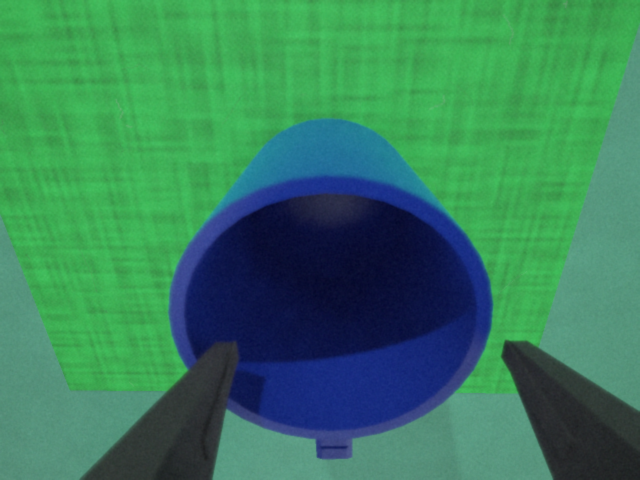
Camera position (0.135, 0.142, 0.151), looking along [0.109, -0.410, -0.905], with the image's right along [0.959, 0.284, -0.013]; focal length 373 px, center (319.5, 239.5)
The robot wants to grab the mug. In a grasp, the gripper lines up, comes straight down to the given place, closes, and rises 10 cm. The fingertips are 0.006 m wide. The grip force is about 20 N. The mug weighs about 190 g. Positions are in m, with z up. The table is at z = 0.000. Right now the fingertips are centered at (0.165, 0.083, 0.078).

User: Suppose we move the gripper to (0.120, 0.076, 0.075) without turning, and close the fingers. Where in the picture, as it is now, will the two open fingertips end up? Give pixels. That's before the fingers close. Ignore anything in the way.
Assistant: (59, 322) and (320, 320)

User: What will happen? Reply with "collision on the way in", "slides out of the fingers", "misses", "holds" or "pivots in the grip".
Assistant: holds

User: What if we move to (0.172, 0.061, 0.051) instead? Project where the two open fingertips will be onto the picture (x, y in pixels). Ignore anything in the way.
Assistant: (264, 349) and (457, 347)

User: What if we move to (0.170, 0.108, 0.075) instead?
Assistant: (282, 268) and (569, 265)

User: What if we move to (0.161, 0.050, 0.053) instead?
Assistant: (225, 368) and (415, 366)

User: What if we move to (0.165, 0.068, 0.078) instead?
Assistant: (226, 393) and (473, 392)
